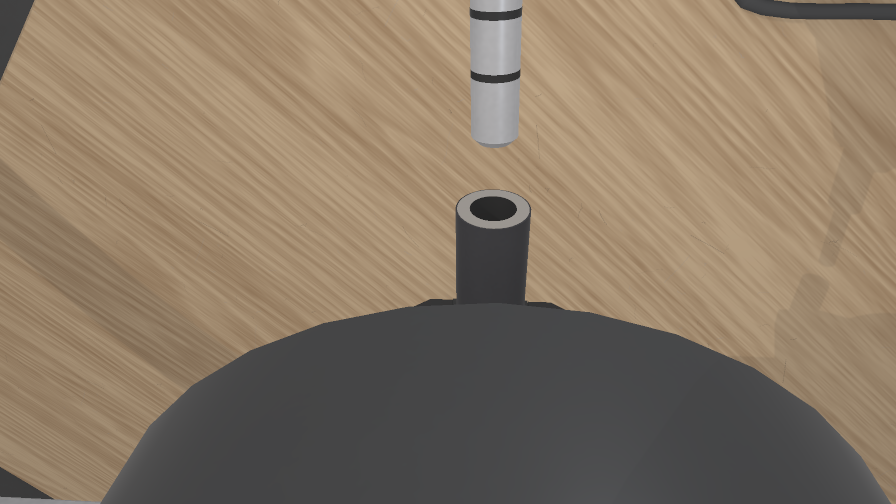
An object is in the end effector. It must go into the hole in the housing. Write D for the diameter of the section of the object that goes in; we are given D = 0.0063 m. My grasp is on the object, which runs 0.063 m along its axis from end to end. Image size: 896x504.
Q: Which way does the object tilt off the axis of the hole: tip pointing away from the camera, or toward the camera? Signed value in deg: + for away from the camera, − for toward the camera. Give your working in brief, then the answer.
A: If it were straight, the object would be seen about 64° from end-on
It's seen about 68° from end-on
Its rear end leans 68 - 64 = 4° away from the camera, so its tip points toward the camera
=> -4
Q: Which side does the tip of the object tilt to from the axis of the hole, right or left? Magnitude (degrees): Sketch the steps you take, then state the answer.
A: Tip at [494, 141]
10 mm back along its center line: [495, 68]
If it were straight, that would be at [496, 69]
The difference has a component of 1.6 px left
At about 7.89 px/mm, that's 1.6 / 7.89 = 0.2 mm
Its rear end leans asin(0.2 / 10) = 1° that way, so its tip points right
=> right, 1°
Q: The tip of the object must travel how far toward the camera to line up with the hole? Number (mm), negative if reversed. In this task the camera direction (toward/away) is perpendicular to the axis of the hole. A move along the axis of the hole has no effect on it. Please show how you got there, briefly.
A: Tip at [494, 141], hole at [493, 208]
Gap along the axis ≈ 11.9 mm
Pushed straight in, it lands at [492, 215]
Its miss has a component of 6.9 px toward the camera
Scale that way ≈ 3.65 px/mm
Offset = 6.9 / 3.65 = 1.9 mm
=> -1.9
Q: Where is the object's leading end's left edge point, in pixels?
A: [478, 141]
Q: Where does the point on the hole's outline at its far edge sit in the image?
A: [493, 196]
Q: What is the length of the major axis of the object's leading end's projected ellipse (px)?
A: 33 px
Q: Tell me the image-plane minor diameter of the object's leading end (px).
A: 12 px
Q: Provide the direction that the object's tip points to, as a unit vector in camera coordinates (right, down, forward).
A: [0.03, 0.85, 0.52]
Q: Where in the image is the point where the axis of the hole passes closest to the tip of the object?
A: [495, 135]
